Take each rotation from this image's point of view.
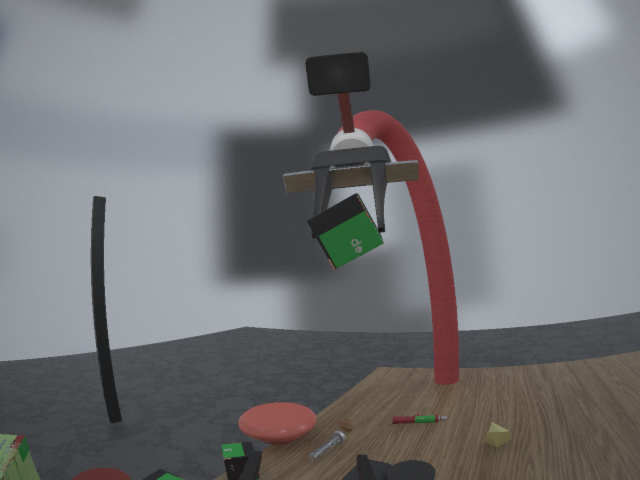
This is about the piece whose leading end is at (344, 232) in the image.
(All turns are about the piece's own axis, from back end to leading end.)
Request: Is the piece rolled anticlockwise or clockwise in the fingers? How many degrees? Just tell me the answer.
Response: Anticlockwise, 24 degrees
